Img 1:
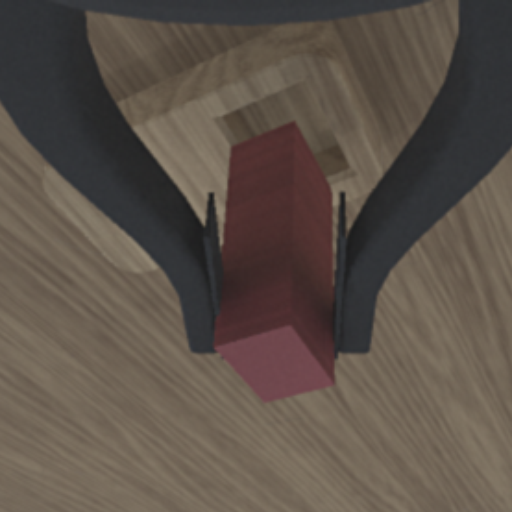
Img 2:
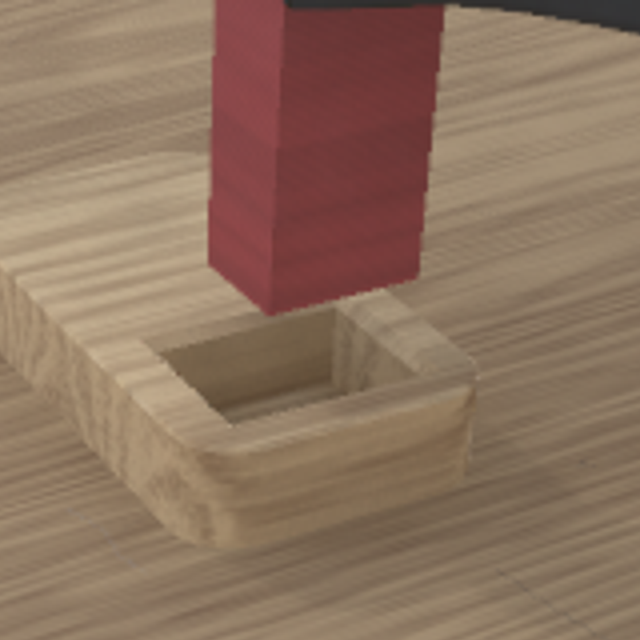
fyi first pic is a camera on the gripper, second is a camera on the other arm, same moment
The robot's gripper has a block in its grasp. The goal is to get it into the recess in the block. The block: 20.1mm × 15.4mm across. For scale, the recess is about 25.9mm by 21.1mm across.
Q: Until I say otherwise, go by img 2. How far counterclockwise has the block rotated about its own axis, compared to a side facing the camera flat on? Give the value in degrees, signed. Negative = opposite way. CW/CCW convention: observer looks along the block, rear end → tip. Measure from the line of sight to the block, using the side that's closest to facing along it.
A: 31
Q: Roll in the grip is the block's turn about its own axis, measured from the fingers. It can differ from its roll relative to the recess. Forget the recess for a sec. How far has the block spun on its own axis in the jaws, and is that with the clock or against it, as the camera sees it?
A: 25 degrees against the clock
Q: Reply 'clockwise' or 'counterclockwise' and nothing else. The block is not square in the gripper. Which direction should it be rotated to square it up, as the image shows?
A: clockwise
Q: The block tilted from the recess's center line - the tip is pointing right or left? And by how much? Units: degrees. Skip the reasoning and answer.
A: 0°
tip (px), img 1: [282, 168]
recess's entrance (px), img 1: [288, 147]
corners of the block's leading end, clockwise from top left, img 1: [230, 146], [294, 120], [332, 189], [272, 211]
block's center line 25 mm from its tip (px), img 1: [280, 251]
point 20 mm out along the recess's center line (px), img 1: [286, 208]
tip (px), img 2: [311, 271]
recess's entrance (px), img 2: [288, 354]
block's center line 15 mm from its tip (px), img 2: [319, 146]
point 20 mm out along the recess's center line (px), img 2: [297, 193]
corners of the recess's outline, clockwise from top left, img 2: [155, 342], [337, 296], [425, 367], [235, 417]
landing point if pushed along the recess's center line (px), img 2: [306, 350]
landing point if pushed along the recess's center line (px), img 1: [283, 138]
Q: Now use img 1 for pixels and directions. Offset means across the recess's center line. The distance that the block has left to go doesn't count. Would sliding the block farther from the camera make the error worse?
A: No
